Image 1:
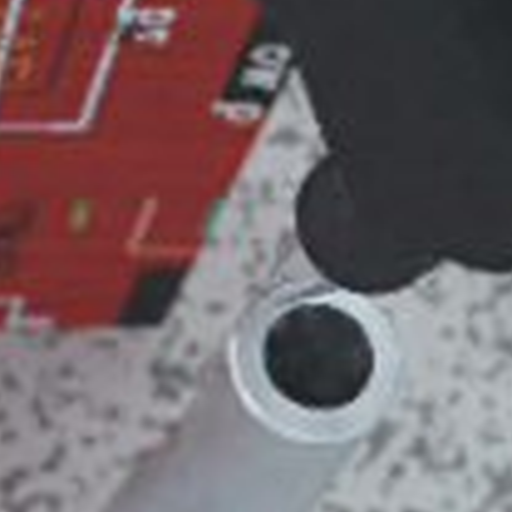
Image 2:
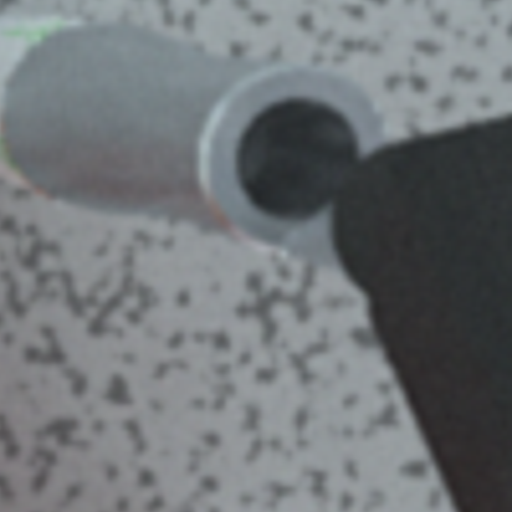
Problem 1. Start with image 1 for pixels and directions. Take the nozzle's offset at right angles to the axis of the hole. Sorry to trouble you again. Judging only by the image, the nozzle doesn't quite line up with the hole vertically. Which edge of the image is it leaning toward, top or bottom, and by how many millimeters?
Top, 2.7 mm
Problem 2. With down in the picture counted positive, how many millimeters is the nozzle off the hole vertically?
-2.7 mm
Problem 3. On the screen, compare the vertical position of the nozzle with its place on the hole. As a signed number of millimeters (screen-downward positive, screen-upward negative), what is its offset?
-2.7 mm
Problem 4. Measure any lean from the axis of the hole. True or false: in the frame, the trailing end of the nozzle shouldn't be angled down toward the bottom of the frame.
True
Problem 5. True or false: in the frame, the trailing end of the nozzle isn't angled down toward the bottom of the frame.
False
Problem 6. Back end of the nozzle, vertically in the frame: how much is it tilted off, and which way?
6°, down
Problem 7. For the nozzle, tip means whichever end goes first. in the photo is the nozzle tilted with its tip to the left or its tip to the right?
left
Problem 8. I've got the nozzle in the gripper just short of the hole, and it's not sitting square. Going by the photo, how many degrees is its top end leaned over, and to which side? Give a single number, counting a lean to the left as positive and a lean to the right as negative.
-8°
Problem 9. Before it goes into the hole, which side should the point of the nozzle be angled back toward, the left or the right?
It should be angled back toward the right.
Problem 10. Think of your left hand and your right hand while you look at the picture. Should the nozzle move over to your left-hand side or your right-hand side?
It should move over to the right-hand side.
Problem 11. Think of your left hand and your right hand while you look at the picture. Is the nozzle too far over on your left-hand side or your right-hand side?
It's too far over on the left-hand side.
